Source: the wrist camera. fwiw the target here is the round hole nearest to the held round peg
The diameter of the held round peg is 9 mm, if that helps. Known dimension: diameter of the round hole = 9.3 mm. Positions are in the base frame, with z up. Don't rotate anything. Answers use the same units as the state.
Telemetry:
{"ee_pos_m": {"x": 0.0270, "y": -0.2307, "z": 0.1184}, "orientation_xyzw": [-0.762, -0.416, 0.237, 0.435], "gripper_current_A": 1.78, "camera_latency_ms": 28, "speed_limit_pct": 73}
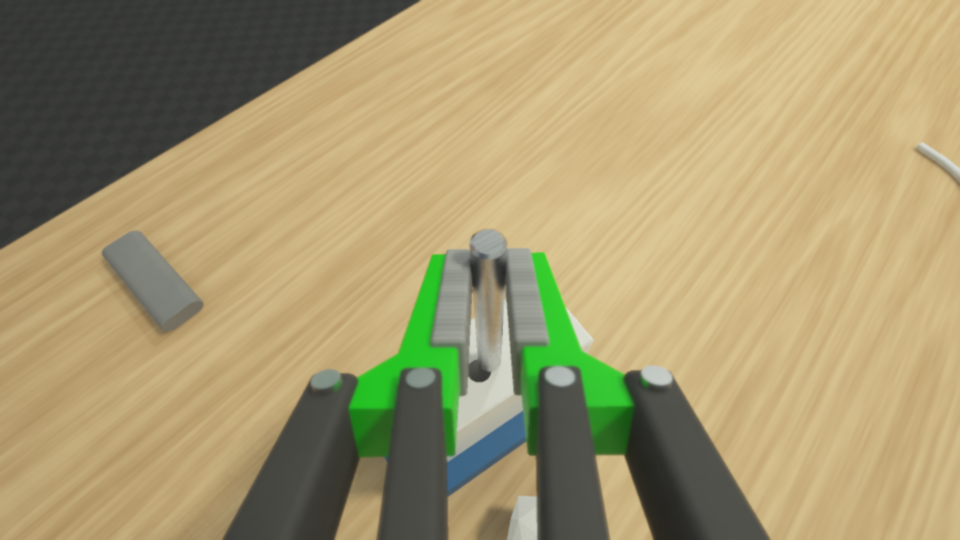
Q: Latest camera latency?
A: 28 ms
